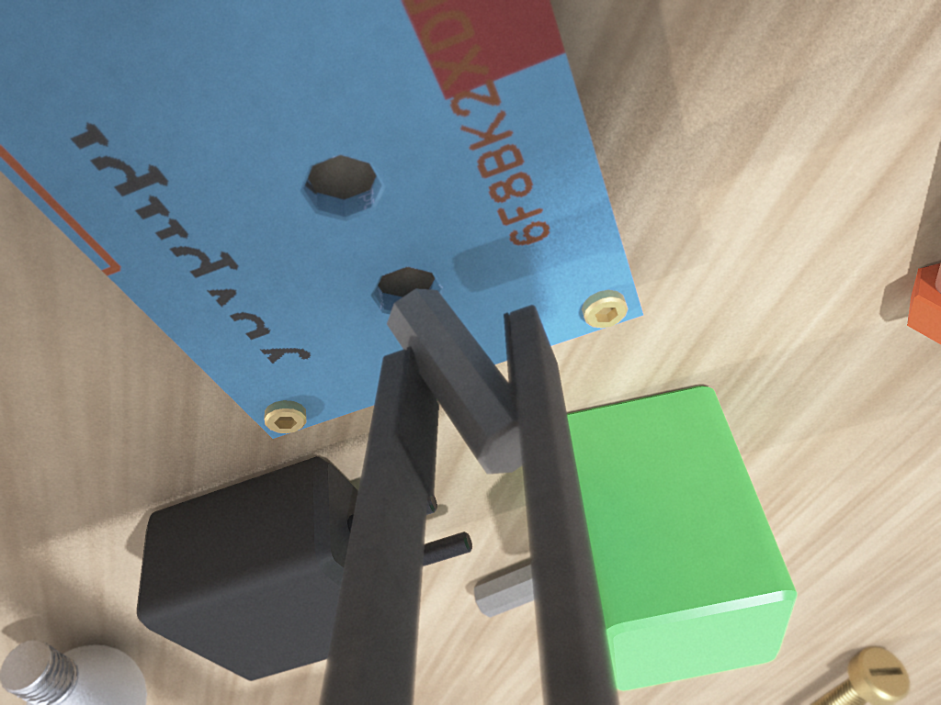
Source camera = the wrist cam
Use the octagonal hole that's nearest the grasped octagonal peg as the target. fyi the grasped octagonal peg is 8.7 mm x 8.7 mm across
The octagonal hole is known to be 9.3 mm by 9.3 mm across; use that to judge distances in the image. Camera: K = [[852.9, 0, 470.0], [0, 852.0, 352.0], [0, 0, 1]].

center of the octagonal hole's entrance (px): [407, 293]
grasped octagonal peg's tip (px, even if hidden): [415, 312]
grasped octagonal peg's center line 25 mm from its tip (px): [497, 426]
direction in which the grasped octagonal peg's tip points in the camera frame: [-0.45, -0.60, 0.66]
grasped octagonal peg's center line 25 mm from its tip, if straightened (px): [434, 457]
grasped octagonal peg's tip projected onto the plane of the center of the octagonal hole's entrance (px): [412, 291]

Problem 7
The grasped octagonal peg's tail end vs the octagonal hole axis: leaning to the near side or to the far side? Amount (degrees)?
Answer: near side, 6°

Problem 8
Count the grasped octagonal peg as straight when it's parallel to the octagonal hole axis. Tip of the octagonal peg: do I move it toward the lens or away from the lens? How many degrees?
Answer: Toward the lens, 6°

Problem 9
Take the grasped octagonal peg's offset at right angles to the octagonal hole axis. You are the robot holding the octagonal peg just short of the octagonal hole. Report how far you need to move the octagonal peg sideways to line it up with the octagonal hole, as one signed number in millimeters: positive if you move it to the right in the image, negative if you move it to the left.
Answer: -0.7 mm

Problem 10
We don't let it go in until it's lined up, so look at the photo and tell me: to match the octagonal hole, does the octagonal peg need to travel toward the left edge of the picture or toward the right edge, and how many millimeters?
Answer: Toward the left edge, 0.7 mm

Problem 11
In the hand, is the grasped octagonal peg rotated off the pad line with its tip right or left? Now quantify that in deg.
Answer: left, 20°

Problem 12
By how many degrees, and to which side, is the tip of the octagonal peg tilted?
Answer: 19° to the left

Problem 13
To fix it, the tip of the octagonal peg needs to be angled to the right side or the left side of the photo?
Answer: It needs to be angled to the right side.

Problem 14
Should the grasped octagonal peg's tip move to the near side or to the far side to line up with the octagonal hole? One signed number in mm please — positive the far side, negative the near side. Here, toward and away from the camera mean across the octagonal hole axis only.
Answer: 0.3
